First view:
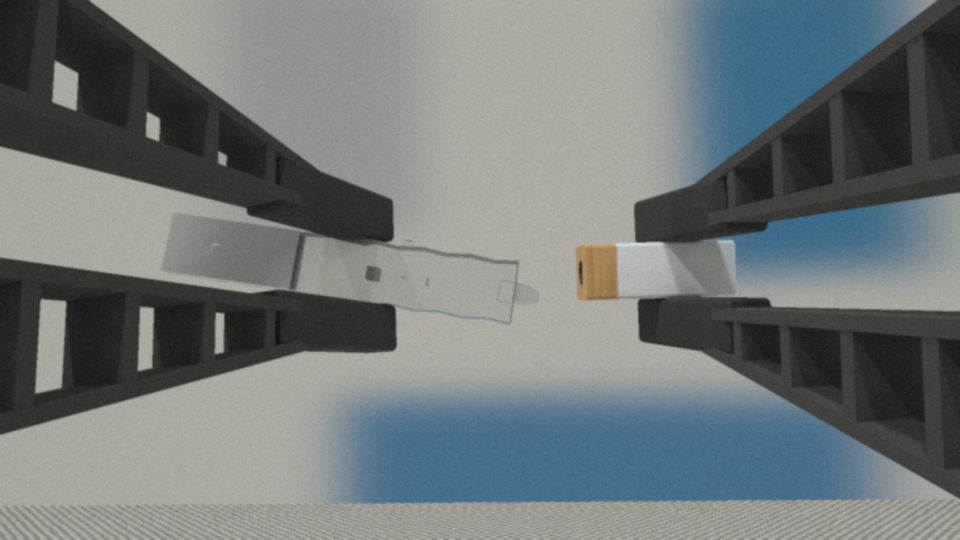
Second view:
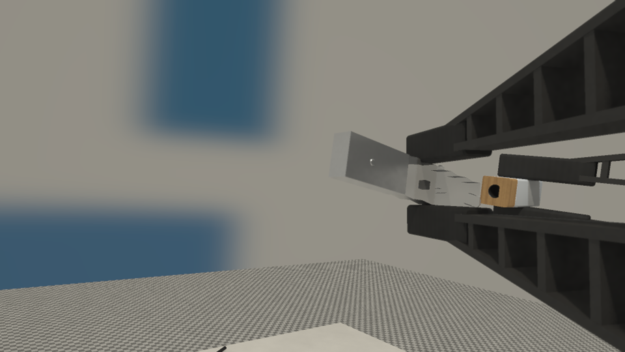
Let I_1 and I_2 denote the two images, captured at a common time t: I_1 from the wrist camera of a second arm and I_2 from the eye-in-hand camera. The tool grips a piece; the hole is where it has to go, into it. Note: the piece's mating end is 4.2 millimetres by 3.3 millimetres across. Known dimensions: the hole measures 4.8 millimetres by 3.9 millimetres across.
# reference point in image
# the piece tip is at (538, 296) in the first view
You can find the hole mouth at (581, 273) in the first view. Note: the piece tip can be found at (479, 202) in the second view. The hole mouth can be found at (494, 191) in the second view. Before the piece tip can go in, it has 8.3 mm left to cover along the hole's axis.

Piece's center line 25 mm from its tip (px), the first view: (411, 278)
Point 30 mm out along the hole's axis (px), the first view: (426, 277)
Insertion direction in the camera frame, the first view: [1.00, -0.03, 0.03]
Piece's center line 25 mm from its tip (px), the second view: (441, 189)
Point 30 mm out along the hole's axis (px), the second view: (450, 190)
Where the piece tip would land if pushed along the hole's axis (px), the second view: (490, 202)
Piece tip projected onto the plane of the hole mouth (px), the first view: (580, 295)
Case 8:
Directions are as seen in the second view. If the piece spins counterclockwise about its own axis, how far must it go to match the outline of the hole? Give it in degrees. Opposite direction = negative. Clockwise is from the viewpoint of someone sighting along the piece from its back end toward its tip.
-8
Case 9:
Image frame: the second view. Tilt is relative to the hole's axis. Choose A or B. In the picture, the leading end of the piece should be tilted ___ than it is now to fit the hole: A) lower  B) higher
B
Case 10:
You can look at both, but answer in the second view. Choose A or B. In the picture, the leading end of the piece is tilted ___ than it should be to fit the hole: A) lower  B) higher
A
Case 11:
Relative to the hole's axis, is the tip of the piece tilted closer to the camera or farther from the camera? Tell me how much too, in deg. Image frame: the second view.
1° farther
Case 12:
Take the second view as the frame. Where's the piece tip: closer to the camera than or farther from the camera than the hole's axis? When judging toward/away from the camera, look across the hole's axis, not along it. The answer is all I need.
Farther
